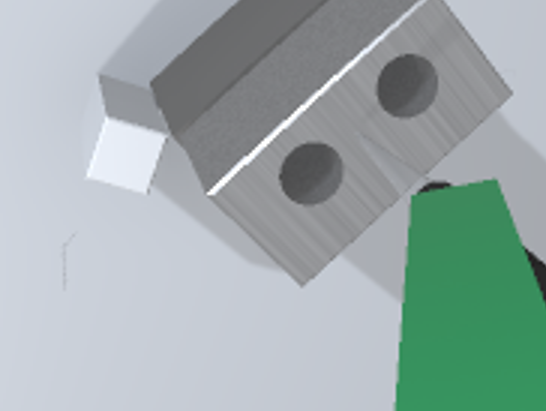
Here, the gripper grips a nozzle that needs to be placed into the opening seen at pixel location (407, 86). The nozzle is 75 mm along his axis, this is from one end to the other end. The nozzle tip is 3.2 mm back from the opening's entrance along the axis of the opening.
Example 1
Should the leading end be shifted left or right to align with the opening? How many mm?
12 mm right

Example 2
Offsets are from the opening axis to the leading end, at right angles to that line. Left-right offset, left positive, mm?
12 mm

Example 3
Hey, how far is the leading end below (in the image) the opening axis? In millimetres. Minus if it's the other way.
+8

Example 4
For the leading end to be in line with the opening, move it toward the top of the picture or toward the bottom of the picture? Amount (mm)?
8 mm up

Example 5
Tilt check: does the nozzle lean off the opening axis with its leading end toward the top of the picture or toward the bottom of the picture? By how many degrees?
0 degrees

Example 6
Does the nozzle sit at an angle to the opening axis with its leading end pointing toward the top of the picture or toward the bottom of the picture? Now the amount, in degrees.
0 degrees

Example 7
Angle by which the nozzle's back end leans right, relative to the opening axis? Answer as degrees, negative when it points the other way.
0
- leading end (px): (358, 135)
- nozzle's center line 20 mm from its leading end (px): (392, 166)
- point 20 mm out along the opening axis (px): (446, 112)
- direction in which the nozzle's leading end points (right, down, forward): [-0.37, -0.35, 0.86]
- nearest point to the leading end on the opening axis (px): (413, 90)
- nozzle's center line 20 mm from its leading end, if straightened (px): (393, 166)
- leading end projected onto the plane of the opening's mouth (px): (354, 130)
